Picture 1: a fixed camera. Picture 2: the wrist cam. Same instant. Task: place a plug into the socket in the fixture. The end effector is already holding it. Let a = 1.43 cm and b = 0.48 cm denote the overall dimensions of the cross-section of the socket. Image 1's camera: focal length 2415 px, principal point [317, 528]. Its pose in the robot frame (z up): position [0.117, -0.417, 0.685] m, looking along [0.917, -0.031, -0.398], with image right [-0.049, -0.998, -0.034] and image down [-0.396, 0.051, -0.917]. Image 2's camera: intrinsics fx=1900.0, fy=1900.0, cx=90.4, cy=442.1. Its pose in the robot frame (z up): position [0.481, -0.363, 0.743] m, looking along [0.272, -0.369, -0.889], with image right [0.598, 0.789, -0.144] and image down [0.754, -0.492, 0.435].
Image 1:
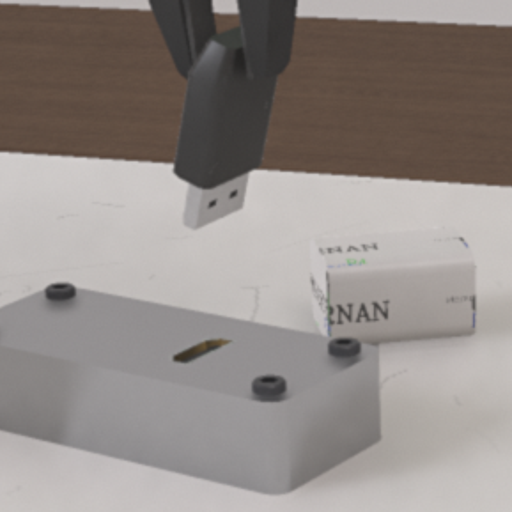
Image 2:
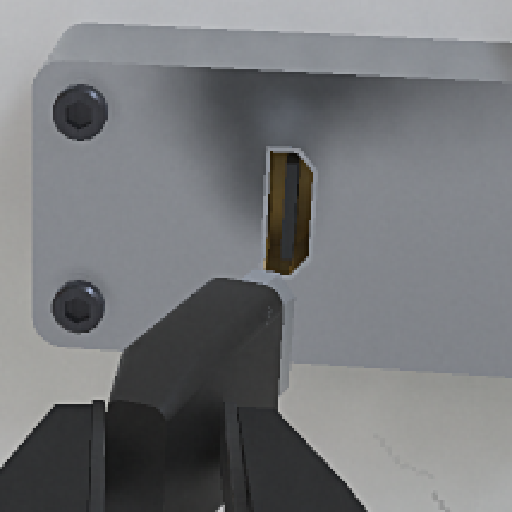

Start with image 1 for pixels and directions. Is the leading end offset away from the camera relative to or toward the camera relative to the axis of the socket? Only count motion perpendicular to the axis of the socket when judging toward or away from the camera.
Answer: away
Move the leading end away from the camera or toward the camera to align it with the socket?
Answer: toward
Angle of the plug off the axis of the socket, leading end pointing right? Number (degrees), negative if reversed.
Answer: -12
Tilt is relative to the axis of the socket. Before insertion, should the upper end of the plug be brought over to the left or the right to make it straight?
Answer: left
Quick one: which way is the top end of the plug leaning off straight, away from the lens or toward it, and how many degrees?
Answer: Toward the lens, 12°
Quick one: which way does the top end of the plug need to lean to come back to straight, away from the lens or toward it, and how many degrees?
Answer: Away from the lens, 12°
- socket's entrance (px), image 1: [199, 350]
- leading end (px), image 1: [209, 215]
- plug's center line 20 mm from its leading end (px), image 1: [227, 113]
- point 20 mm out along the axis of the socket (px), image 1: [193, 244]
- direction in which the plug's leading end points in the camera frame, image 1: [-0.18, 0.81, 0.56]
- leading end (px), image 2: [271, 337]
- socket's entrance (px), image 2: [289, 214]
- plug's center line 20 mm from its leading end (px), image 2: [197, 407]
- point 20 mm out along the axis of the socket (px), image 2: [278, 279]
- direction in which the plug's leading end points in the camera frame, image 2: [0.42, -0.37, 0.83]
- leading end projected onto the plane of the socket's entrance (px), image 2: [284, 254]
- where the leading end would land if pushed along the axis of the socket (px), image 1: [216, 343]
